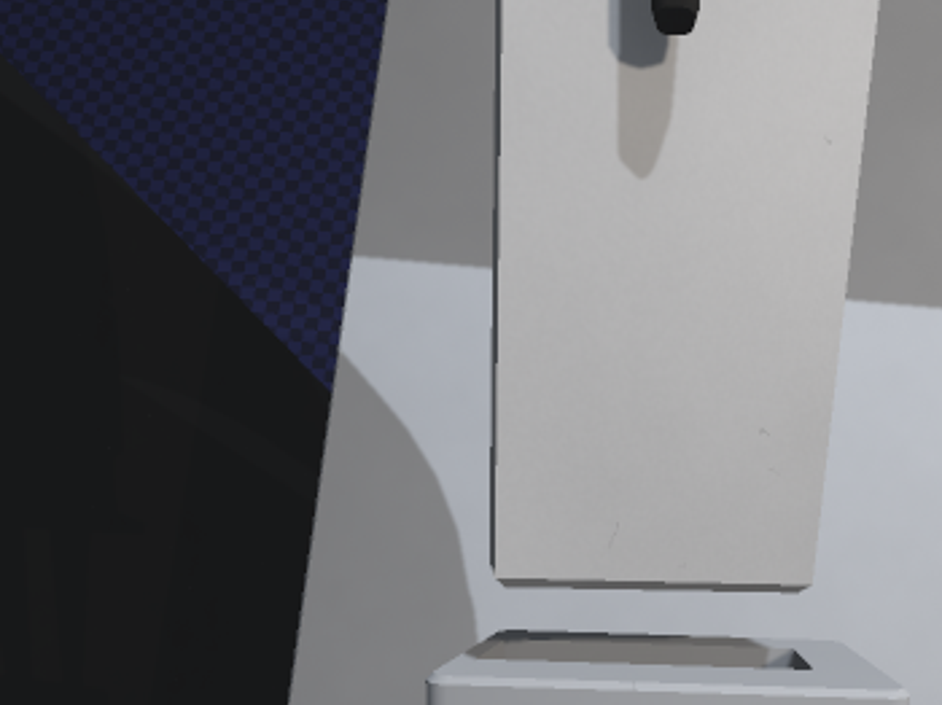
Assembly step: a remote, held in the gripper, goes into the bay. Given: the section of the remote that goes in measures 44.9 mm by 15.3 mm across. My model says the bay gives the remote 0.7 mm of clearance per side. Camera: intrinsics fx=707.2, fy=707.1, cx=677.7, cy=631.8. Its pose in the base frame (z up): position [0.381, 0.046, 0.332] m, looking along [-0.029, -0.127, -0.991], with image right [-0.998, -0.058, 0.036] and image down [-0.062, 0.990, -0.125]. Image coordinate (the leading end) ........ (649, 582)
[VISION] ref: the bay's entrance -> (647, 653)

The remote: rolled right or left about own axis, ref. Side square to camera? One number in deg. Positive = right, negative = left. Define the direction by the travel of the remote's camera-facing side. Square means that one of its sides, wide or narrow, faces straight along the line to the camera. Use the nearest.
15
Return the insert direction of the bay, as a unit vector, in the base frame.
[-0.03, 0.96, -0.28]
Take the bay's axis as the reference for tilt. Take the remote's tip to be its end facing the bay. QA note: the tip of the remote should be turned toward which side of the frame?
Right
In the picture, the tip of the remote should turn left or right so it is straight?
right
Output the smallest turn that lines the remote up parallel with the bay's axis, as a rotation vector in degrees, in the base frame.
[4, 1, 2]
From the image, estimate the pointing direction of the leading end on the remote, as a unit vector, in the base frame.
[0.00, 0.94, -0.34]
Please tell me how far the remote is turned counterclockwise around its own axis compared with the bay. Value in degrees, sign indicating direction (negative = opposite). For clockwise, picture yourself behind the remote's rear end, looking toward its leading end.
17
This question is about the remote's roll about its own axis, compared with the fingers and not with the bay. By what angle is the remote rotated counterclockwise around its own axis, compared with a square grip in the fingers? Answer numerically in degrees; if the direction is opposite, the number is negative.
17
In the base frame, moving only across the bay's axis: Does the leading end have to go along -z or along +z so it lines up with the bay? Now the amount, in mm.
Can't tell exactly from this view: somewhere between 8.0 mm -z and 2.0 mm +z. A closer look or another angle would help.
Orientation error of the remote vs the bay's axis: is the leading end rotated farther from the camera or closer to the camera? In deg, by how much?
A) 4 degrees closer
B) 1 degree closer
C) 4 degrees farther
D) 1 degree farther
C
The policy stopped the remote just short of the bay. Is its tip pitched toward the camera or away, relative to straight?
Its tip is pitched away from the camera.
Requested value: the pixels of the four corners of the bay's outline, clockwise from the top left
(475, 658), (504, 638), (793, 648), (814, 669)
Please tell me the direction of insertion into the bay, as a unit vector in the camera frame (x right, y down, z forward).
[-0.03, 0.99, 0.15]
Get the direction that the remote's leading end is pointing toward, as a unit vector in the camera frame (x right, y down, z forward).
[-0.07, 0.97, 0.22]
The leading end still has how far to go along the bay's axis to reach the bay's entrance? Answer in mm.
10.5 mm
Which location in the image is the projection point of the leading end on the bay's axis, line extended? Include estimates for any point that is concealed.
(649, 582)
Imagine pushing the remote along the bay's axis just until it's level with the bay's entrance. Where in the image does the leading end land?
(647, 653)
